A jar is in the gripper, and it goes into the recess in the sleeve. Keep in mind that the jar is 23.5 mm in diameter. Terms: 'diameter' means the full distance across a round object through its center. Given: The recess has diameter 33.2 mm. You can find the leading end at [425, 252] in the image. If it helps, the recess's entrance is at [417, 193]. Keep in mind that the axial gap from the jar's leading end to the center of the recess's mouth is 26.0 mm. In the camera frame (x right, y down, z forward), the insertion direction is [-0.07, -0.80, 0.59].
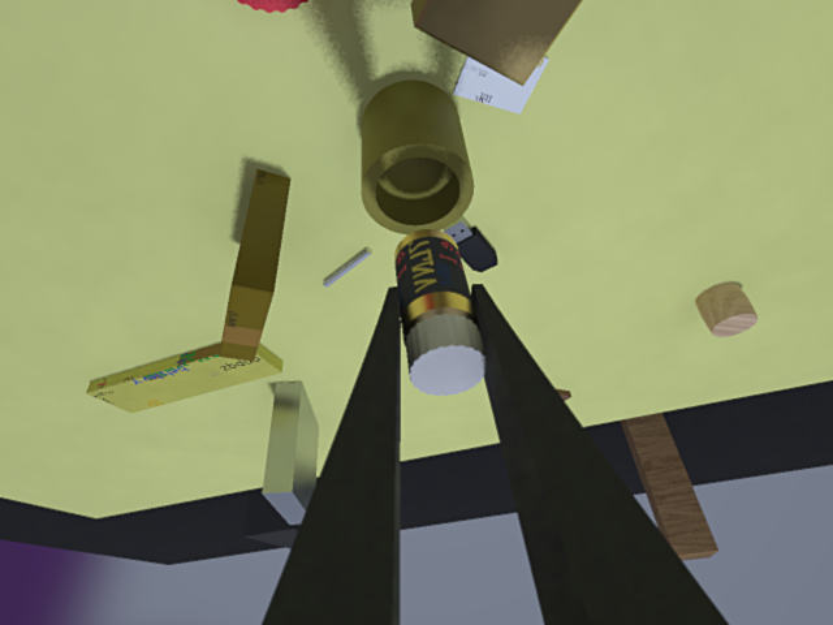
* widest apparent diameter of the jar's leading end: 53 px
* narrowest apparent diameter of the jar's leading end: 42 px
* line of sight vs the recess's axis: 39°
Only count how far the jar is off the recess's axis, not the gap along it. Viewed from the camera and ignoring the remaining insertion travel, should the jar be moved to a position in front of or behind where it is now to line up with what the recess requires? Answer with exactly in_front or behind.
in_front
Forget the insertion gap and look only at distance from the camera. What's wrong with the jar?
Too far from the camera.
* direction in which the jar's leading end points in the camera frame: [-0.10, -0.69, 0.72]
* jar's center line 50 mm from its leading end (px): [445, 356]
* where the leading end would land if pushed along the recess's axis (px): [420, 205]
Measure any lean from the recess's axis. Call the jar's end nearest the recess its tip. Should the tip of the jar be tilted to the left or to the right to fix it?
The tip should be tilted to the right.
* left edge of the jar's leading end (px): [399, 256]
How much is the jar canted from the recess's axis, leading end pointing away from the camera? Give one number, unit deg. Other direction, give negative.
9
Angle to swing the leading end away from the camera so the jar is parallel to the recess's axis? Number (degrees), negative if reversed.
-9
